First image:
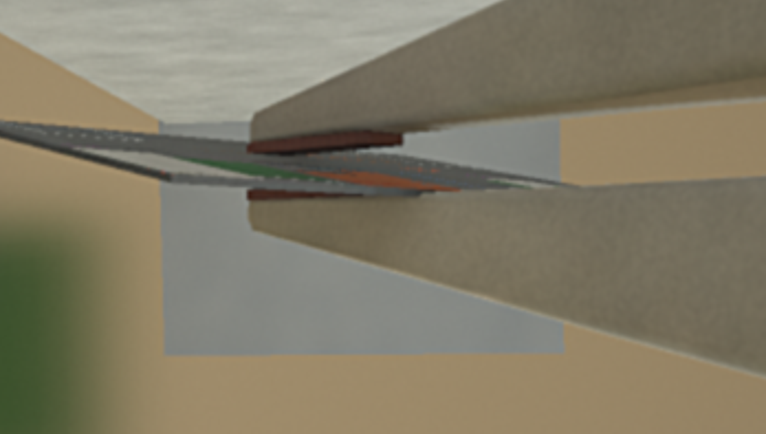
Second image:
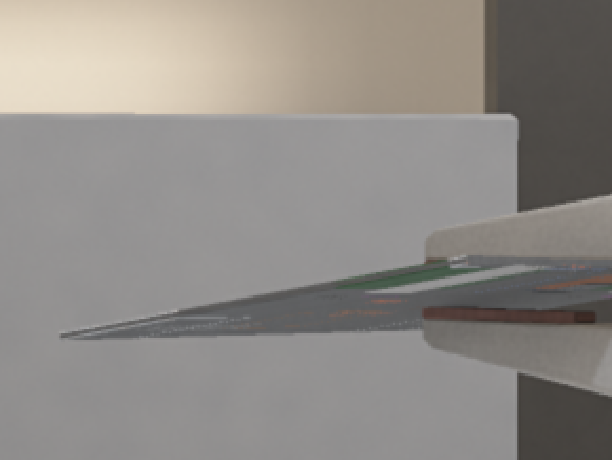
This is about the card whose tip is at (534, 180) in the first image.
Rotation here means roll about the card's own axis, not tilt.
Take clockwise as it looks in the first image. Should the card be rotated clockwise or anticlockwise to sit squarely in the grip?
Anticlockwise
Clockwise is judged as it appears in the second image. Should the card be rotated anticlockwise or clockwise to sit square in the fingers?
Clockwise
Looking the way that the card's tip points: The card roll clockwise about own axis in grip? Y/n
Yes
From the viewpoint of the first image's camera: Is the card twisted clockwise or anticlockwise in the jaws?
Clockwise
